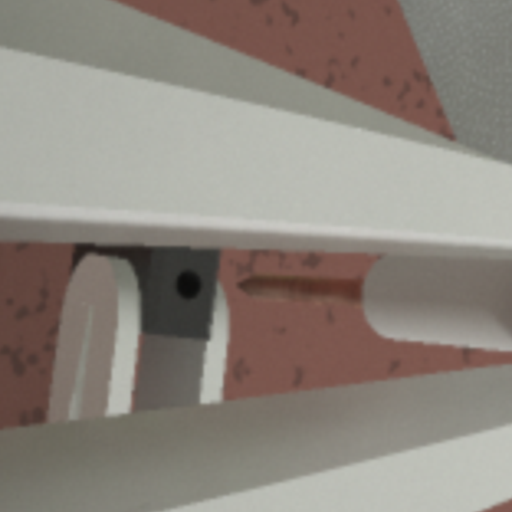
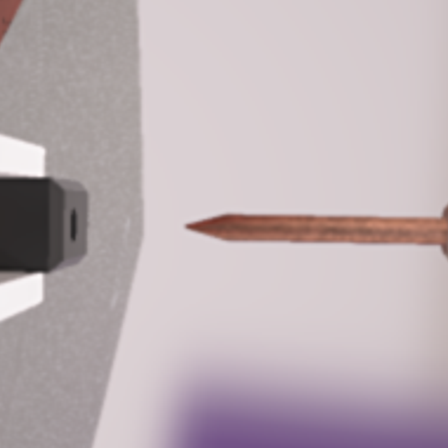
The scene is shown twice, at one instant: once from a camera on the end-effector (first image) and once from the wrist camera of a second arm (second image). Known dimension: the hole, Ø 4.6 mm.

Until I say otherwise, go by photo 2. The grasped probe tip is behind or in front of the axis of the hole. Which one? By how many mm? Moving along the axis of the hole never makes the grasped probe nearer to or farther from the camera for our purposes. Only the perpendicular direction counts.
behind, 0.5 mm
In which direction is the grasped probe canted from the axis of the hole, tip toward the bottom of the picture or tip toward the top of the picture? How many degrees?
0°
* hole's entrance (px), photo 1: [188, 284]
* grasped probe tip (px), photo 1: [238, 285]
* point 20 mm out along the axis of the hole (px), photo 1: [255, 289]
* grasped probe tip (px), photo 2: [185, 226]
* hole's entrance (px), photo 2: [73, 225]
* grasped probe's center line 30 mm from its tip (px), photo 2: [406, 230]
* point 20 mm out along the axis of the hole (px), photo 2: [221, 227]
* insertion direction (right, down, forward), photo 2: [-0.96, -0.02, 0.27]
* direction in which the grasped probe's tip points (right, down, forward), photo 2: [-0.96, -0.02, 0.26]
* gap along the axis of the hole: 15.1 mm
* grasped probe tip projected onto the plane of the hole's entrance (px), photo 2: [74, 224]
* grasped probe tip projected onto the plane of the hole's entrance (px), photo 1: [188, 281]
